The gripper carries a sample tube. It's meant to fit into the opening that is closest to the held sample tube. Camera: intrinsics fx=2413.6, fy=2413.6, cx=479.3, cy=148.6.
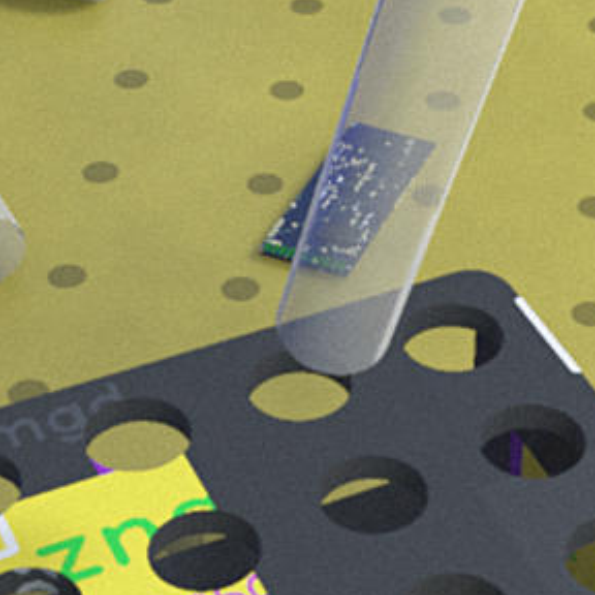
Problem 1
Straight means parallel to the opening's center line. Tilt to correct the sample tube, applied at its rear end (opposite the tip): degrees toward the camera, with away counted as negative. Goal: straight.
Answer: -16°
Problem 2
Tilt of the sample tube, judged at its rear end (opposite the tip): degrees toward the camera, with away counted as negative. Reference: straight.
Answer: 16°
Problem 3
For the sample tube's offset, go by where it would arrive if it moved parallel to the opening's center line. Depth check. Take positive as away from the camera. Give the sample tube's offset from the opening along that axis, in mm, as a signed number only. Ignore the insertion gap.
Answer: -3.5
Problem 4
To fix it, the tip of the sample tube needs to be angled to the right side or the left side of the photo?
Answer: It needs to be angled to the right side.
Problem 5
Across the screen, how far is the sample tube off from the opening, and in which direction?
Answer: 7.6 mm to the left
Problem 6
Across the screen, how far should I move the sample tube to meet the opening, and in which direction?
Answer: 7.6 mm to the right
